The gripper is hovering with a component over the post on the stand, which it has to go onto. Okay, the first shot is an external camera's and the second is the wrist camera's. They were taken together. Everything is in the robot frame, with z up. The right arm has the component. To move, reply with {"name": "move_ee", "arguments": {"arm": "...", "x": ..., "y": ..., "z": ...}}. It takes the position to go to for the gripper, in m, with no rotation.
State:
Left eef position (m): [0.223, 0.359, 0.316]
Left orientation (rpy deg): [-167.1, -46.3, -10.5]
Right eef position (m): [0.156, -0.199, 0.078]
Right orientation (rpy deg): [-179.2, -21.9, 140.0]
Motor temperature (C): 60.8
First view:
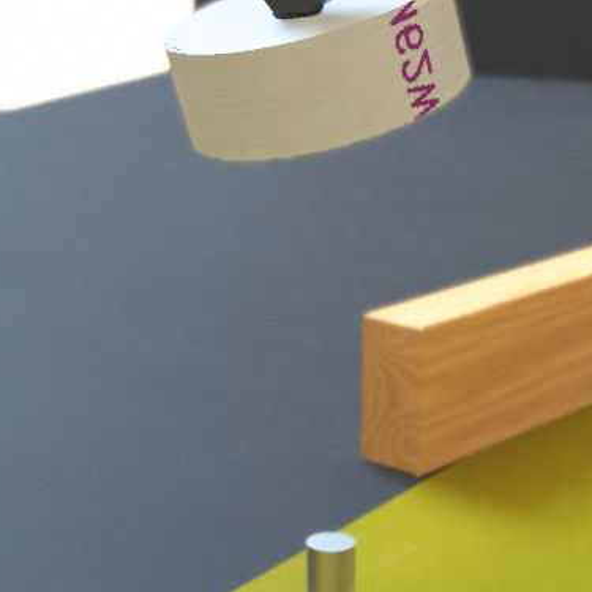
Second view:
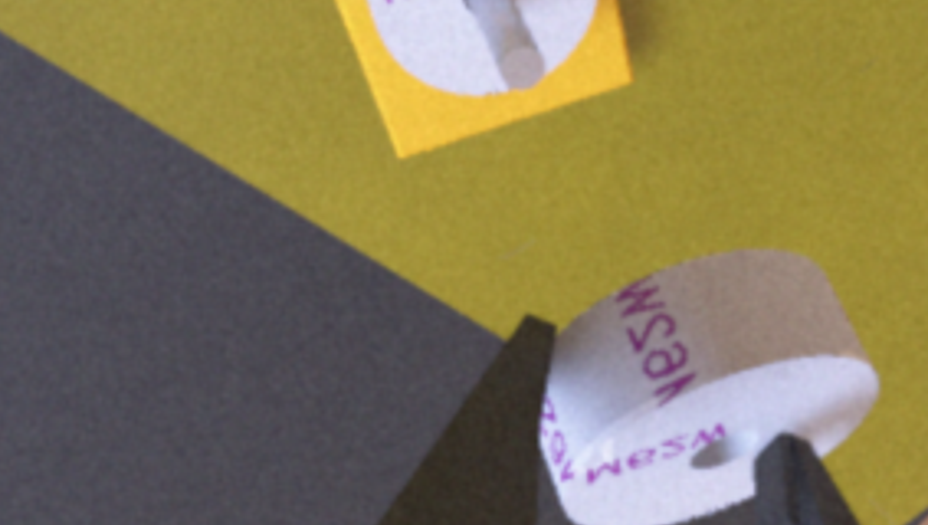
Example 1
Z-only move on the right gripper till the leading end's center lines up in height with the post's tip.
{"name": "move_ee", "arguments": {"arm": "right", "x": 0.156, "y": -0.199, "z": 0.014}}

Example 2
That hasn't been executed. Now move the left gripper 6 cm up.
{"name": "move_ee", "arguments": {"arm": "left", "x": 0.223, "y": 0.359, "z": 0.376}}
